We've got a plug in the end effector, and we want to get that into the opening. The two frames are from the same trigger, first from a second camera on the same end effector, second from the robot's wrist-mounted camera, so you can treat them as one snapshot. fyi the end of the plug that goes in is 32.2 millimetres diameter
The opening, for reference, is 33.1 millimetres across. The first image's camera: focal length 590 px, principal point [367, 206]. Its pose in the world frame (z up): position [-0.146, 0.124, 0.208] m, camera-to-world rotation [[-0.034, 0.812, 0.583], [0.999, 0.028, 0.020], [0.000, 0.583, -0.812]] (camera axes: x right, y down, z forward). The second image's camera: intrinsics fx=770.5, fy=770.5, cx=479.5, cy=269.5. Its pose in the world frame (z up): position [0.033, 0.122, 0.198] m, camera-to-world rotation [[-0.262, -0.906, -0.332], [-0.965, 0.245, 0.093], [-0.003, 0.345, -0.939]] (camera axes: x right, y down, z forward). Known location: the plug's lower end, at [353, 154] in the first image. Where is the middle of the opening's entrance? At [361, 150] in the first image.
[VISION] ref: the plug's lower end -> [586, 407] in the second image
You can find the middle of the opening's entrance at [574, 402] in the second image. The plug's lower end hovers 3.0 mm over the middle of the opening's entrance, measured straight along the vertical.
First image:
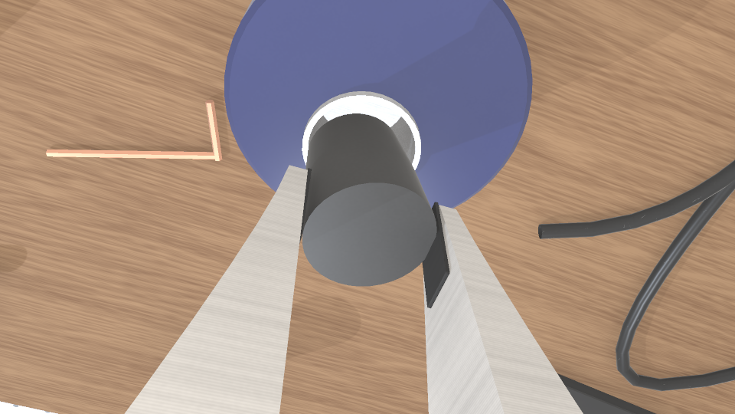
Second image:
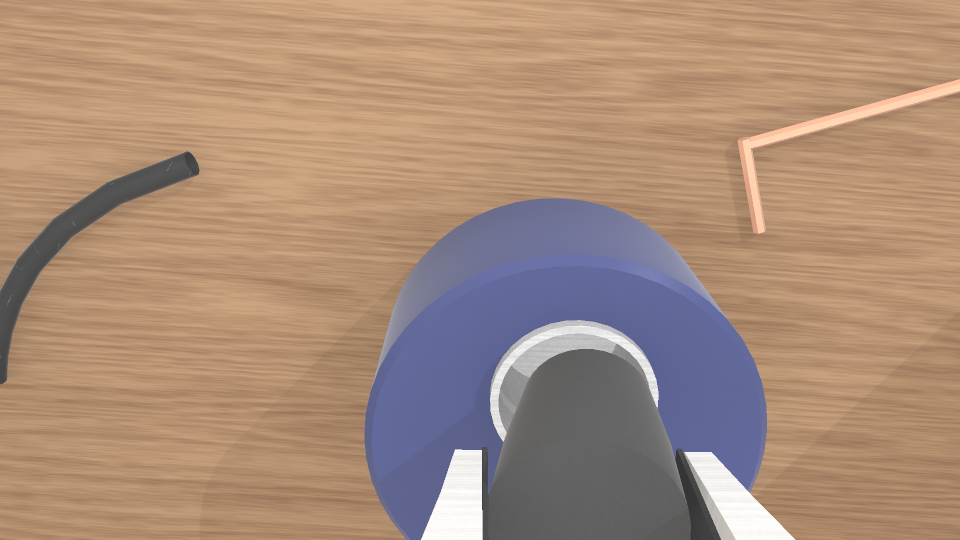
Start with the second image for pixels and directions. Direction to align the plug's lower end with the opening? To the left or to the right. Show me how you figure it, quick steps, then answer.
Leading end at [586, 407], opening at [574, 402]
Gap along the axis ≈ 3.0 mm
Pushed straight in, it lands at [585, 400]
Its miss has a component of 11.1 px to the right
Scale that way ≈ 4.61 px/mm
Offset = 11.1 / 4.61 = 2.4 mm
So: Left
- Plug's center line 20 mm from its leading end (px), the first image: [361, 193]
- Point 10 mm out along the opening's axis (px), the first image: [361, 167]
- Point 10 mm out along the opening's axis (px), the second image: [579, 427]
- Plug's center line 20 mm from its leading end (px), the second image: [586, 461]
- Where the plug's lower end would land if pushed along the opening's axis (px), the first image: [353, 149]
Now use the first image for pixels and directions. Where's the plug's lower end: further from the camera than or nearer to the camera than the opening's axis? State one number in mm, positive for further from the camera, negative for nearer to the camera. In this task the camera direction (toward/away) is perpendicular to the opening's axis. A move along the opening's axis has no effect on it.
-0.2
